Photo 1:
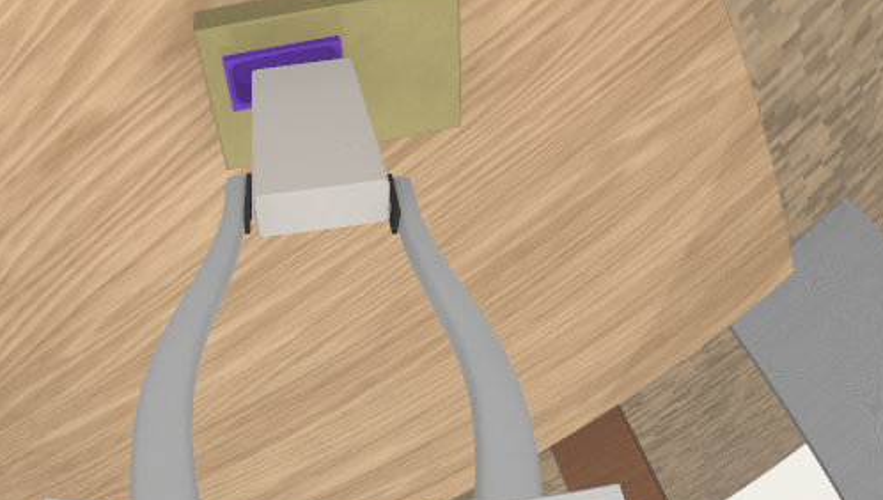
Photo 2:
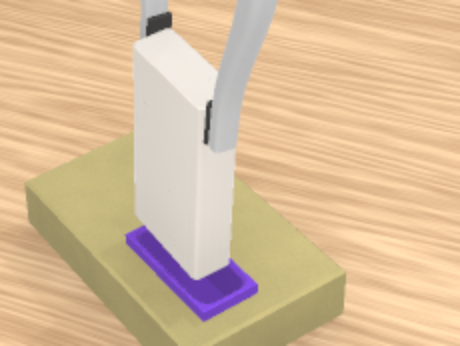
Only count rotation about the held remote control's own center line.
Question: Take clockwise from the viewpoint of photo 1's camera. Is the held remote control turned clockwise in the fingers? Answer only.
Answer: No
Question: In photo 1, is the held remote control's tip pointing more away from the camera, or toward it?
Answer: Away
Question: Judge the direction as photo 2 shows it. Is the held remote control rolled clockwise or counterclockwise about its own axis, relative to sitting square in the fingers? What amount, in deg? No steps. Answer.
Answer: 8° counterclockwise
